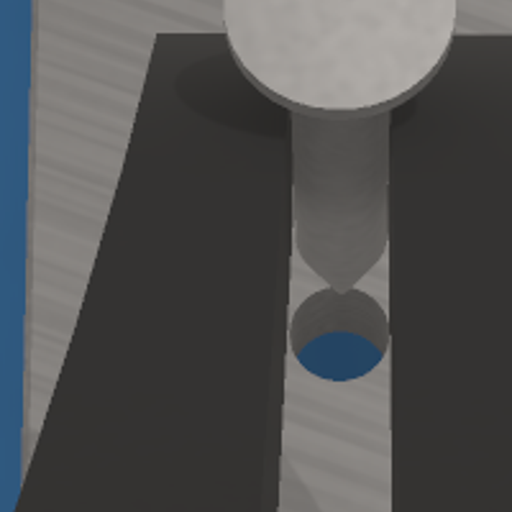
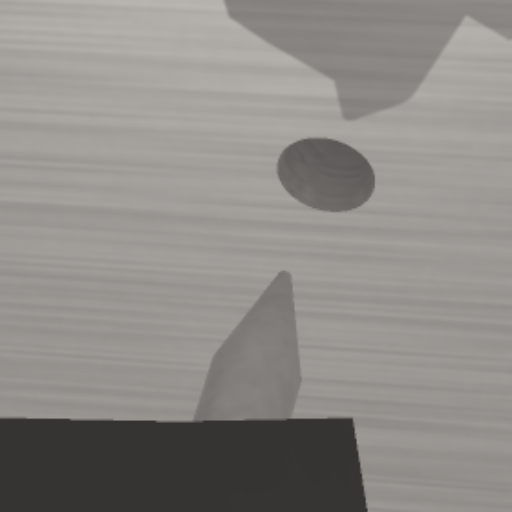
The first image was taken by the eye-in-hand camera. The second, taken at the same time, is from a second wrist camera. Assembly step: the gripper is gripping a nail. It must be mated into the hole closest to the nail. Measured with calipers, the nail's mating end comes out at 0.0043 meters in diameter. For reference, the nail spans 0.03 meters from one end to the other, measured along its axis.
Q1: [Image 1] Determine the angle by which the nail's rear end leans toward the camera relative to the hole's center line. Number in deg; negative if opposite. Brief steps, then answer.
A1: If it were straight, the nail would be seen about 22° from end-on
It's seen about 22° from end-on
Its rear end leans 22 - 22 = 0°
So: 0

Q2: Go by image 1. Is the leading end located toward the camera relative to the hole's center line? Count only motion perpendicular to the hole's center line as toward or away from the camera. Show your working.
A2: Image 1: leading end at (341, 287), hole at (339, 333)
Image 2: leading end at (285, 275), hole at (326, 175)
Let g be the gap along the axis, d the offset away from image 1's camera, and s the offset to the right in image 1
s ≈ 0.1 mm
In image 1 it looks 2.2 mm out along the axis: 0.36 g + 0.93 d = 2.2
In image 2 it looks 5.2 mm out along the axis: 0.7 g + 0.55 d + 0.45 s = 5.2
Solving: g = 7.9 mm, d = -0.7 mm
So: yes

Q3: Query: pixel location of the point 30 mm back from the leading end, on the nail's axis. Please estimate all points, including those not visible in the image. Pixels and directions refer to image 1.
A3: (339, 7)

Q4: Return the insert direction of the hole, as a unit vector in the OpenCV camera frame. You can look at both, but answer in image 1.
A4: [-0.01, 0.51, 0.86]

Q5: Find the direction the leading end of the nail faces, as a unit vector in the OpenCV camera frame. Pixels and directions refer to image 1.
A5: [-0.01, 0.51, 0.86]

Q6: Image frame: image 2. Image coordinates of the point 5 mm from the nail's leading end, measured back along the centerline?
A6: (262, 350)

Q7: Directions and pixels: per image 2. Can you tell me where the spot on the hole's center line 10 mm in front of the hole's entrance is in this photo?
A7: (285, 316)

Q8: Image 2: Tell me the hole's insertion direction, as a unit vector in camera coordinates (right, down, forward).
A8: [0.15, -0.73, 0.67]

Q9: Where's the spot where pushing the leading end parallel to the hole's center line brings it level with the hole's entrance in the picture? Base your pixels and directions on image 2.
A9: (317, 165)

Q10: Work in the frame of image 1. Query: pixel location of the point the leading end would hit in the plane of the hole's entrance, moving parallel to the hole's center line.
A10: (342, 346)

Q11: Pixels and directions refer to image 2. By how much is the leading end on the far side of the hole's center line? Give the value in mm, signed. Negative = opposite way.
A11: -0.5

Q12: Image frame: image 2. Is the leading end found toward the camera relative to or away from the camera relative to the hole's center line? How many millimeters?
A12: toward, 0.5 mm
